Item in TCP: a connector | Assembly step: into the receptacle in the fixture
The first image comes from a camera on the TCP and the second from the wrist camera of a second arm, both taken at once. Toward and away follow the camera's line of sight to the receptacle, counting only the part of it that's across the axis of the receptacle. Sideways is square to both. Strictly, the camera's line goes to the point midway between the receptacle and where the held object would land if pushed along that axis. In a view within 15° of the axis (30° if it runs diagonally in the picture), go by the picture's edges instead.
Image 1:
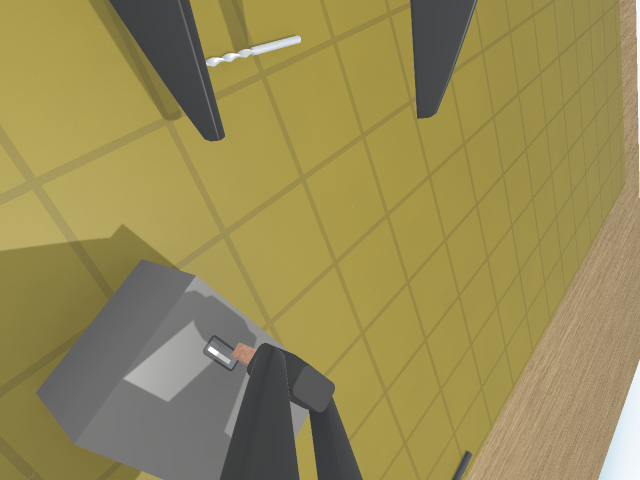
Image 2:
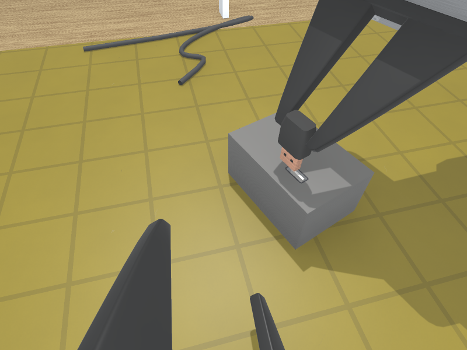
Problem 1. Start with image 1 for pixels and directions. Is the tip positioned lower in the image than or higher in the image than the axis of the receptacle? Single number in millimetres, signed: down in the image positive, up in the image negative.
-2.2

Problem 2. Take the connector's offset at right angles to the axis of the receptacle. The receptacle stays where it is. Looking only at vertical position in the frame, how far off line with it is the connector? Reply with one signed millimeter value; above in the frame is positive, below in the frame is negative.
+2.2 mm

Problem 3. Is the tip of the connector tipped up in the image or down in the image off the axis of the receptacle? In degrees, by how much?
Down, 0.2°

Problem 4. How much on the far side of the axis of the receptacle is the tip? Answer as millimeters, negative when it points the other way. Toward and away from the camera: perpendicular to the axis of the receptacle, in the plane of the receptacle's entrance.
+4.5

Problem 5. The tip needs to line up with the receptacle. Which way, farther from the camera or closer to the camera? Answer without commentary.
Closer
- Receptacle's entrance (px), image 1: (222, 353)
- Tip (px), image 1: (247, 357)
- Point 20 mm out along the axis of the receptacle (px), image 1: (262, 373)
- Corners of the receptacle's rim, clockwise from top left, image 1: (213, 337), (239, 355), (231, 369), (204, 351)
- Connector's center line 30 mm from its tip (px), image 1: (314, 388)
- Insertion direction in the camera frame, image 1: [-0.70, -0.10, 0.71]
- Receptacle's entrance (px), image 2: (296, 173)
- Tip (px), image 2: (289, 163)
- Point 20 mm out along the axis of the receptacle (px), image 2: (303, 147)
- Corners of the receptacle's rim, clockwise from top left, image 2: (286, 168), (292, 165), (307, 178), (300, 182)
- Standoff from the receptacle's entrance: 6.2 mm
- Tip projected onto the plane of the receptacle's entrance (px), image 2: (288, 170)
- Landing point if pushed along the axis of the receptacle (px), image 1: (236, 352)
